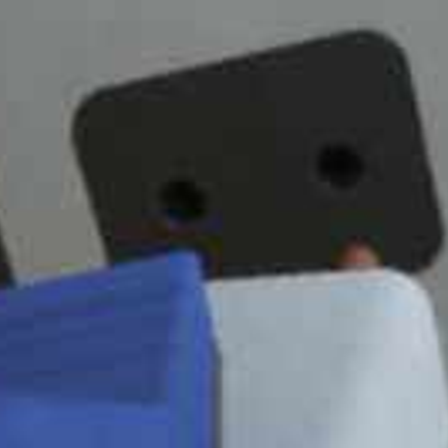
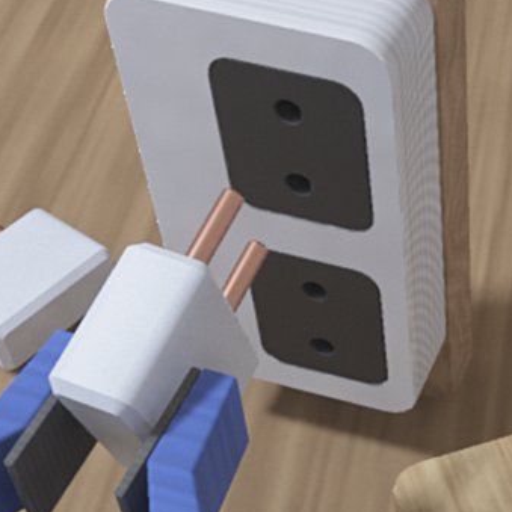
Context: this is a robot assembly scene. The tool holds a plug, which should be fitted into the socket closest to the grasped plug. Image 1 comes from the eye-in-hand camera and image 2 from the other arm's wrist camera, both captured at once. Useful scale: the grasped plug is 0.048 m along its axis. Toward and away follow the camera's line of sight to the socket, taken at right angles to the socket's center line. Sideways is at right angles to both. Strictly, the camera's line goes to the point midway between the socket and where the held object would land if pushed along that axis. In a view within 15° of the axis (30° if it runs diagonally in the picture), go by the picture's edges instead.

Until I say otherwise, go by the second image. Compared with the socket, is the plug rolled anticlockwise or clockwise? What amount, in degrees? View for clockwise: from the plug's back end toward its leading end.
clockwise, 1°
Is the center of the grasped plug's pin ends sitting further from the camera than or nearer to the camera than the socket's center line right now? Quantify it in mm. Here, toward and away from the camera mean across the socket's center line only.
further, 0.2 mm
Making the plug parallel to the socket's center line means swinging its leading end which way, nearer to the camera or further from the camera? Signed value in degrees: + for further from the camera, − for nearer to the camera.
16
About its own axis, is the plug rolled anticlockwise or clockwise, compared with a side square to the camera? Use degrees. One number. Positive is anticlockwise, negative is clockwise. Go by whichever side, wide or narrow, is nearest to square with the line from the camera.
27
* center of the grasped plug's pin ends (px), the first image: (264, 271)
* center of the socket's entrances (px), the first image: (259, 185)
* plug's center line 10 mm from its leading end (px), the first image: (236, 319)
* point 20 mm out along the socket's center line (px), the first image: (265, 267)
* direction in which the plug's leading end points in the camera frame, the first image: [0.28, -0.21, 0.94]
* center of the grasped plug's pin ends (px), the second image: (247, 220)
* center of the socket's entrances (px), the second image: (293, 149)
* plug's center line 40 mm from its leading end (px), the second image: (143, 404)
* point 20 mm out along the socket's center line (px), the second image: (250, 216)
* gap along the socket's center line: 21.1 mm
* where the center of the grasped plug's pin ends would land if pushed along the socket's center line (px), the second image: (292, 150)
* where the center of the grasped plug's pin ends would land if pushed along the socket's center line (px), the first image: (257, 184)
